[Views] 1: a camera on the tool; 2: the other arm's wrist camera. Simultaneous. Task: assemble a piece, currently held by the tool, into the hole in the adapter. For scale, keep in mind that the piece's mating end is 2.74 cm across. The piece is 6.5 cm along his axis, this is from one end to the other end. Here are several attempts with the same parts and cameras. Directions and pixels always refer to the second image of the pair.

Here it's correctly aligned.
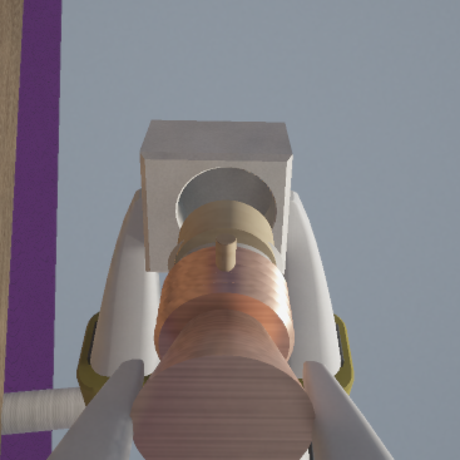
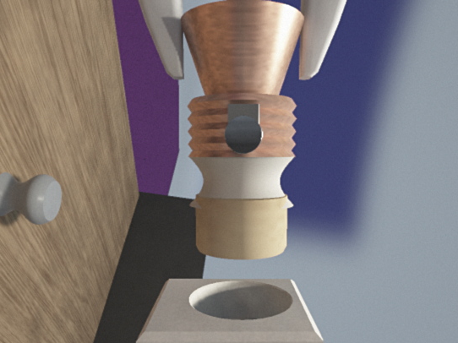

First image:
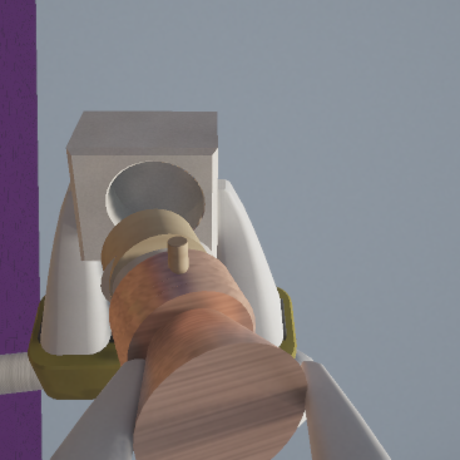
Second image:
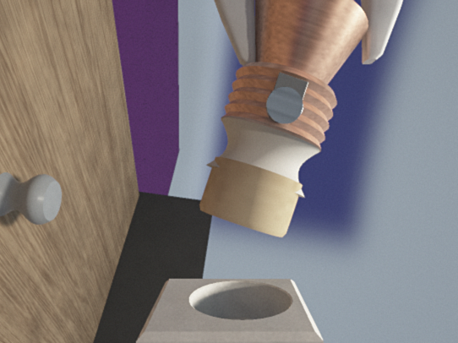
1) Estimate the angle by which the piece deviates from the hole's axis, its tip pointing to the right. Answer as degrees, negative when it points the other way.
-18

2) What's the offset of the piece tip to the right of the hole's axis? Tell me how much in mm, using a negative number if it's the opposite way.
0.0

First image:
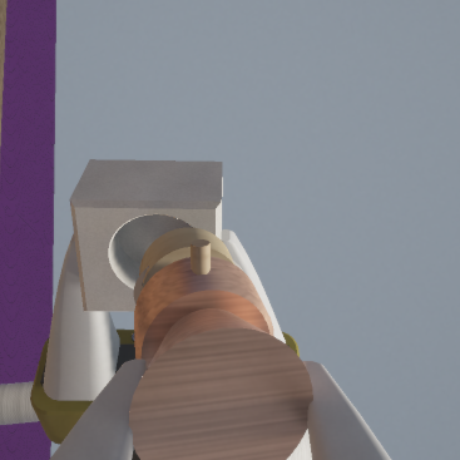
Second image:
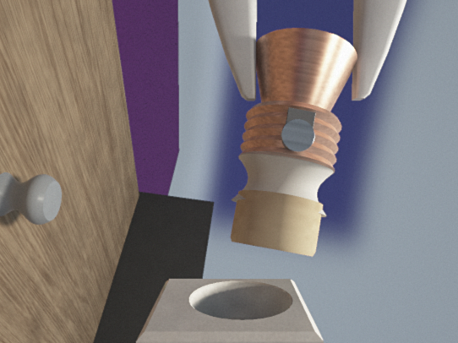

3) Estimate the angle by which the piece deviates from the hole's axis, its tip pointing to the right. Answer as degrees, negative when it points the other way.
-9

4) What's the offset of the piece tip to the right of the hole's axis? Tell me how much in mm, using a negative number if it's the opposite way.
9.5
